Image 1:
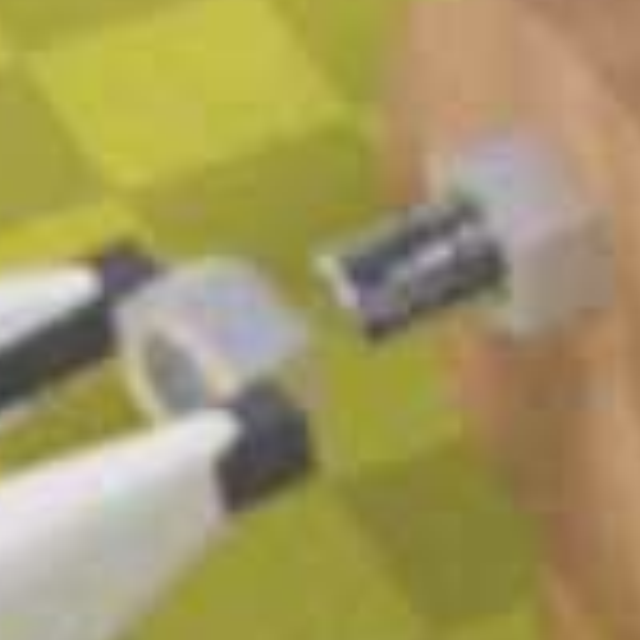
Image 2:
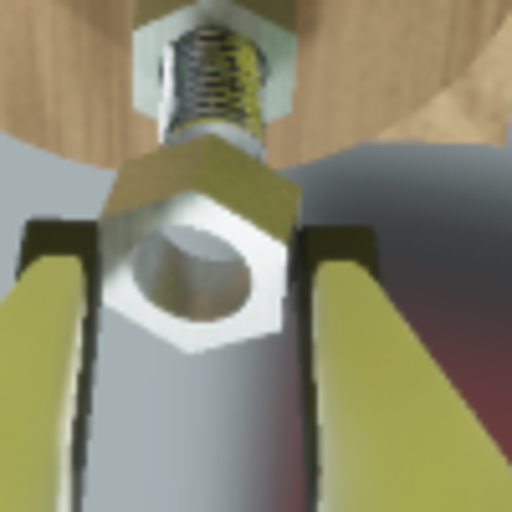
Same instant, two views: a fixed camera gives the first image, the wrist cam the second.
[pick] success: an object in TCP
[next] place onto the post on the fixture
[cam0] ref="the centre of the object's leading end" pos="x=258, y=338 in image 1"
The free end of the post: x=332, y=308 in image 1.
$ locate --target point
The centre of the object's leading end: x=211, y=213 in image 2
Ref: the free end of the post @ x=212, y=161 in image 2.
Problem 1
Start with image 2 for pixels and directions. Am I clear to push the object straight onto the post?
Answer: Not yet. Swing the object's tail end 12° to the right, pivoting on its leading end. Then slide it straight on.
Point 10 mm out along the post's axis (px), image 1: x=230, y=353
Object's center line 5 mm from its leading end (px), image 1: x=214, y=367
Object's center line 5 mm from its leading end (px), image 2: x=199, y=249
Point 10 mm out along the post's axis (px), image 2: x=211, y=231
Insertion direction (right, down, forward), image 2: [0.04, -0.69, 0.73]
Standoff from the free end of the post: 7.2 mm
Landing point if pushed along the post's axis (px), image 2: x=212, y=163
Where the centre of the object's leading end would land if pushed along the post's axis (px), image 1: x=332, y=306
